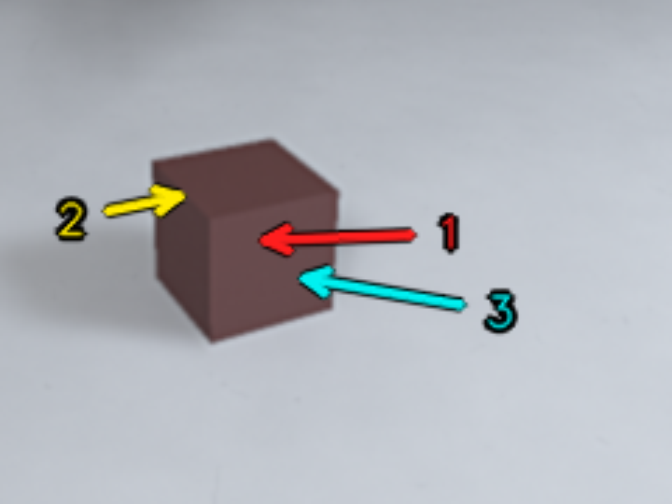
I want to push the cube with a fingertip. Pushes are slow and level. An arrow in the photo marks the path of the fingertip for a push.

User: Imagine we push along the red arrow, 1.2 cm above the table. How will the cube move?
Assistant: It slides, and turns counterclockwise by about 15° (seen from above).

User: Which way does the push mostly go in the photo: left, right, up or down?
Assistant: left

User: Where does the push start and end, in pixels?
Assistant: From [410, 234] to [265, 240]
